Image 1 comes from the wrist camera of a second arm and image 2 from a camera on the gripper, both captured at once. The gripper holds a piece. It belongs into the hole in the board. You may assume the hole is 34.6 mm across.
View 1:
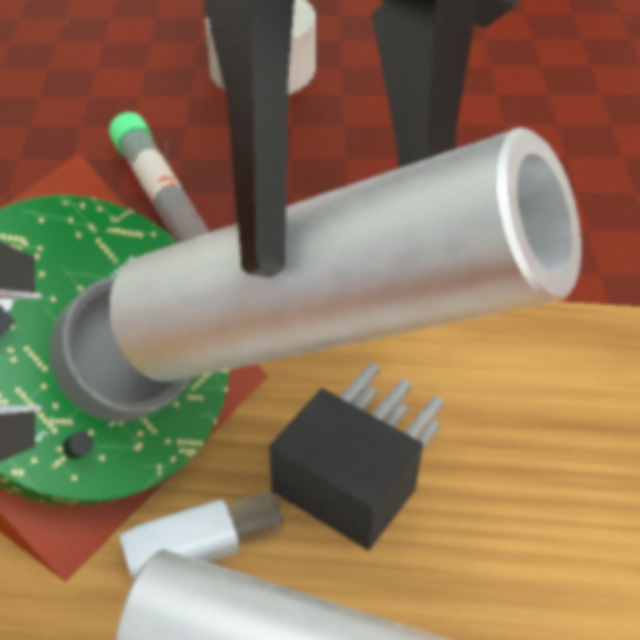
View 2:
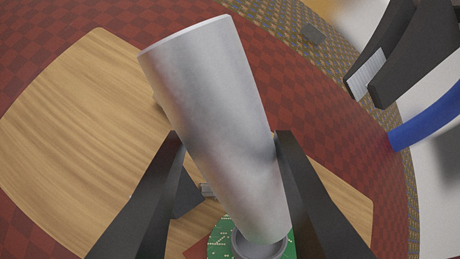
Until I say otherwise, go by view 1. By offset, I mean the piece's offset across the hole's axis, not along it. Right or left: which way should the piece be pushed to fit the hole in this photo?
It should be pushed to the right.
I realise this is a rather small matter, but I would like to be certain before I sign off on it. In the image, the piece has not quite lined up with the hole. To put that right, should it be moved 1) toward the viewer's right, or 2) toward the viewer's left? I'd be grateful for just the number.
1
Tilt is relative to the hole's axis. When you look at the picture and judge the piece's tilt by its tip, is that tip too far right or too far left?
The tip is too far left.
